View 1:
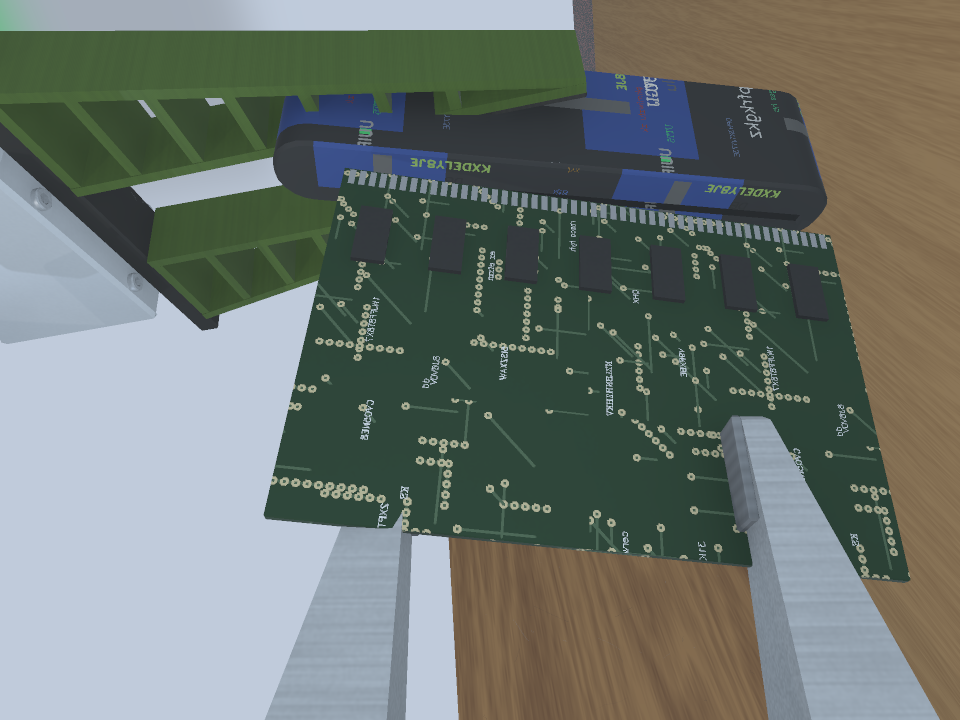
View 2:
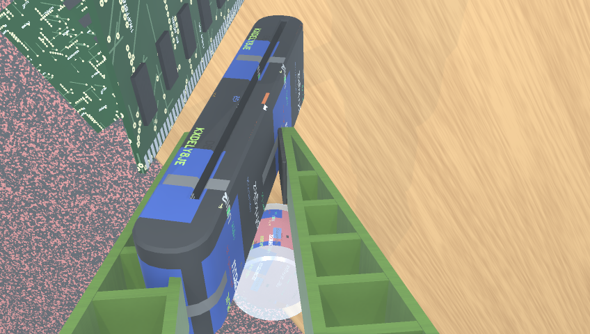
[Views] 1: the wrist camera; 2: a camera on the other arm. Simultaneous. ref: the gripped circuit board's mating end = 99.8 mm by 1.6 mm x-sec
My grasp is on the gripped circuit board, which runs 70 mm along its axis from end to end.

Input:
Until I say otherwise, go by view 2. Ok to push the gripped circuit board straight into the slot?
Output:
No. Swing the gripped circuit board's tail end 3° to the right and 3° away from the viewer, pivoting on its leading end. Move the gripped circuit board 10.6 mm to the right and 1.8 mm toward the viewer. Then push it straight in.
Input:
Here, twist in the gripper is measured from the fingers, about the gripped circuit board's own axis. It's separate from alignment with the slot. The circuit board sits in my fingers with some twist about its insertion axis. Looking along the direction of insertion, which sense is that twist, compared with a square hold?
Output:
Clockwise
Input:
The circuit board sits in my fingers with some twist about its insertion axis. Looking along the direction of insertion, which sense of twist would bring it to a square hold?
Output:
Counterclockwise
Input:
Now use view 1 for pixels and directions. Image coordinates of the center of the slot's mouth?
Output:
(585, 201)
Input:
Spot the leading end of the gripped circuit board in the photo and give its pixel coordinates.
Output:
(593, 204)
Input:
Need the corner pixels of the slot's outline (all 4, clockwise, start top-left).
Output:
(367, 179), (791, 216), (787, 222), (367, 186)
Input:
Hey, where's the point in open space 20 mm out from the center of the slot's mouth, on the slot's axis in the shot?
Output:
(592, 276)
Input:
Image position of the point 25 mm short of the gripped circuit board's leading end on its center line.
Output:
(594, 306)
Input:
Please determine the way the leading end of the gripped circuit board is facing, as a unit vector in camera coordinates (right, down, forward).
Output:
[0.06, -0.86, 0.51]
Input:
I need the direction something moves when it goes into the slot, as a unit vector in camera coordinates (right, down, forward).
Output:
[0.00, -0.88, 0.48]
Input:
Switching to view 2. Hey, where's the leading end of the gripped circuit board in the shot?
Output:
(209, 58)
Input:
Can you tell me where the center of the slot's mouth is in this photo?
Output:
(249, 88)
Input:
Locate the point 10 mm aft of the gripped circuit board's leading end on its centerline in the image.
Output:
(203, 26)
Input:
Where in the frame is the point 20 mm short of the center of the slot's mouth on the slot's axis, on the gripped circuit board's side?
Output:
(243, 24)
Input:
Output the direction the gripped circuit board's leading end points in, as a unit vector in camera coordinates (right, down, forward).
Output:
[0.06, 0.75, 0.65]
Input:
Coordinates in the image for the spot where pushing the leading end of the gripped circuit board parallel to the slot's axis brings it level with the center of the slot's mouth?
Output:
(212, 89)
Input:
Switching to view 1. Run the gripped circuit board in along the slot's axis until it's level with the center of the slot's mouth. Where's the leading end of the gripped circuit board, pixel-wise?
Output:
(589, 167)
